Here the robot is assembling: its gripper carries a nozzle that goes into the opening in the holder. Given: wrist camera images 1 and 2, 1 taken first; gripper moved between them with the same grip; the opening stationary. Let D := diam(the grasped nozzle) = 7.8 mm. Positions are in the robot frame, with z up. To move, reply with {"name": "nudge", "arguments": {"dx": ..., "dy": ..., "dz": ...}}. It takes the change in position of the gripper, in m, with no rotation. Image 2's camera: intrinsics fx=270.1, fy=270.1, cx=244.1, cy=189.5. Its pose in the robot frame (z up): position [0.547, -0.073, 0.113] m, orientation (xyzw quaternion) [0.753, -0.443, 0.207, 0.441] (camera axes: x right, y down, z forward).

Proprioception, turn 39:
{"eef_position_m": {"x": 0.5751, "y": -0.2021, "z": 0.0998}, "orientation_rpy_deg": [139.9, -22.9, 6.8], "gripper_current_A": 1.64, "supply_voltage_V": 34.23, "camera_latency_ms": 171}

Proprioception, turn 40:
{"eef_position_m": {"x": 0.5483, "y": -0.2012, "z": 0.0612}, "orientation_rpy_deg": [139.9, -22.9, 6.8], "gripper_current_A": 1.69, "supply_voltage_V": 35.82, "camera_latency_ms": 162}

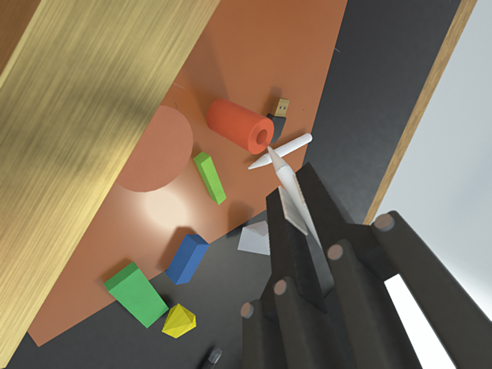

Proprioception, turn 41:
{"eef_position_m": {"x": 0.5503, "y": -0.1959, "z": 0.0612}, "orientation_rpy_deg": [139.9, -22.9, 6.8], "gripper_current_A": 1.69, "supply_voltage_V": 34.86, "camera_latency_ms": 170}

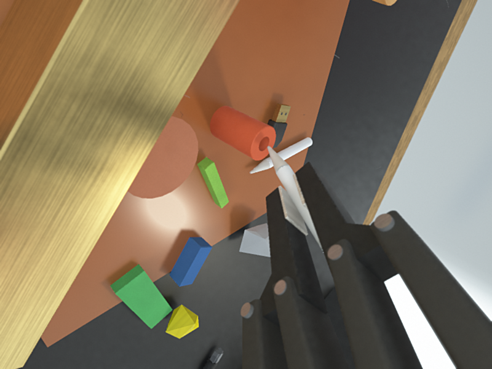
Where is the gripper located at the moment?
{"x": 0.5503, "y": -0.1959, "z": 0.0612}
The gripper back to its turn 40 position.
{"name": "nudge", "arguments": {"dx": -0.0020, "dy": -0.0053, "dz": 0.0000}}
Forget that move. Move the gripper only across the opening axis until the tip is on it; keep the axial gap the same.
{"name": "nudge", "arguments": {"dx": -0.0002, "dy": 0.0045, "dz": 0.0000}}
